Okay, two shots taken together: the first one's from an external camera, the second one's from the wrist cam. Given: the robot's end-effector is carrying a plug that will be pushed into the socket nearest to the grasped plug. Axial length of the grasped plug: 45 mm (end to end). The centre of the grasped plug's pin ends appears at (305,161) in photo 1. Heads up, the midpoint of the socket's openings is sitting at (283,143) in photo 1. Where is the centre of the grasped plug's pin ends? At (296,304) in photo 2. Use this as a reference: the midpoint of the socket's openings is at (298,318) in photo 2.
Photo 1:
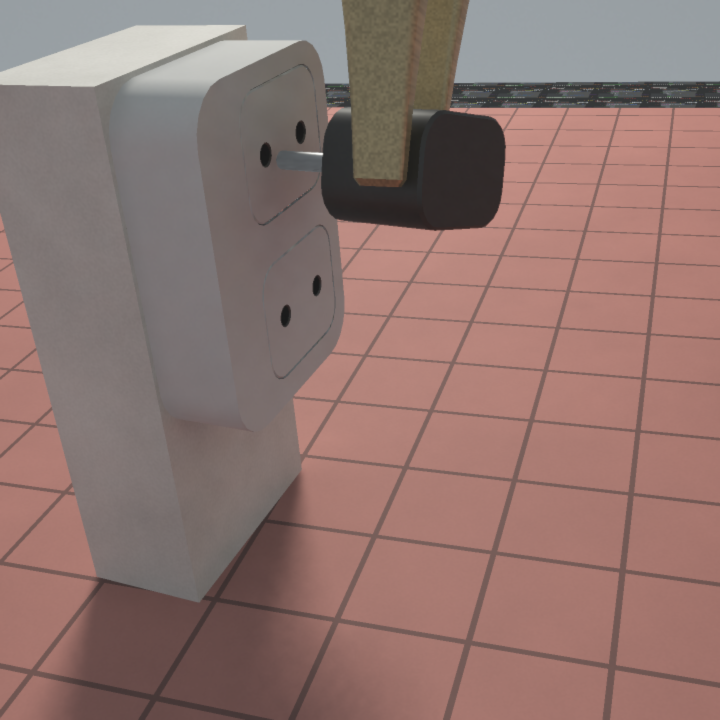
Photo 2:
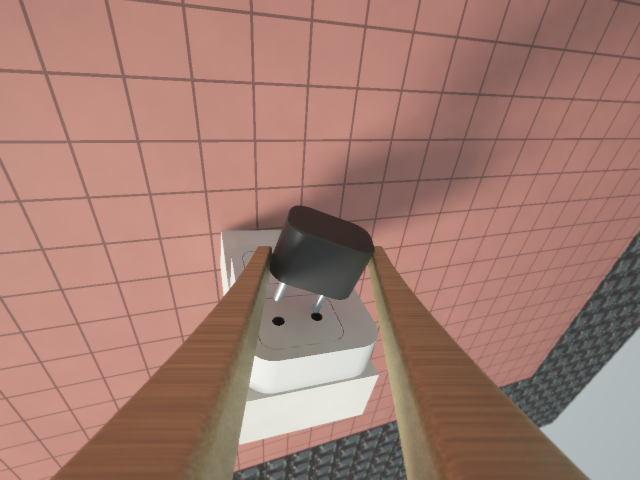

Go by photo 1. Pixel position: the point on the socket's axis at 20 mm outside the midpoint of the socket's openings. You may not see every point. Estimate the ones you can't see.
(359,146)
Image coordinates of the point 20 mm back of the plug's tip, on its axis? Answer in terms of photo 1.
(373,165)
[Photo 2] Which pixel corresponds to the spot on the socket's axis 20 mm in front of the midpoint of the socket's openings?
(304,286)
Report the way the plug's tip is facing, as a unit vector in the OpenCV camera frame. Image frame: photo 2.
[-0.37, 0.80, 0.47]
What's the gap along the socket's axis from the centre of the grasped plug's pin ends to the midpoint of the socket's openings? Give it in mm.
5.2 mm
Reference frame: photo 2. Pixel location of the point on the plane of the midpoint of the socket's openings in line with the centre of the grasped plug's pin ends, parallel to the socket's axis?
(295,312)
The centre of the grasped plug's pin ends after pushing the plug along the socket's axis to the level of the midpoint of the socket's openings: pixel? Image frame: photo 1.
(286,160)
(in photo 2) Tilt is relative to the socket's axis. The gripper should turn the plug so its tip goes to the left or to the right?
So the tip goes to the right.
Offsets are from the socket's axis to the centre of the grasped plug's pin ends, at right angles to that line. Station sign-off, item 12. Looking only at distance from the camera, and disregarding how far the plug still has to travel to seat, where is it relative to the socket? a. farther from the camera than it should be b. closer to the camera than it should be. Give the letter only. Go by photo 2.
a
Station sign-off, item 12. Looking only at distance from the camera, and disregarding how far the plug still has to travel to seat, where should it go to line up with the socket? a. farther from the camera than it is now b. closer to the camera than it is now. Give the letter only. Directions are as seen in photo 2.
b
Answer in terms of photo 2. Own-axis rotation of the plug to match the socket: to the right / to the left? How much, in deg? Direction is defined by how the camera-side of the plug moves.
18.4° right
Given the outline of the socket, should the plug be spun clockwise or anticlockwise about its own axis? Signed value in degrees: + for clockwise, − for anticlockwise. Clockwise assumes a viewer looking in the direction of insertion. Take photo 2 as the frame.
-18.4
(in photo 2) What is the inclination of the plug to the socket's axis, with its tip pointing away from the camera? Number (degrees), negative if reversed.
-1.6
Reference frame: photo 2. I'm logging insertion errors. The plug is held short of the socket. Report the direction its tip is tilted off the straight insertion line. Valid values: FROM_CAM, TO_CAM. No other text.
TO_CAM
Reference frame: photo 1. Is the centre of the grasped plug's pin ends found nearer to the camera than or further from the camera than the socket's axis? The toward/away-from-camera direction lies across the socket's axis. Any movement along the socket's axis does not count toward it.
further
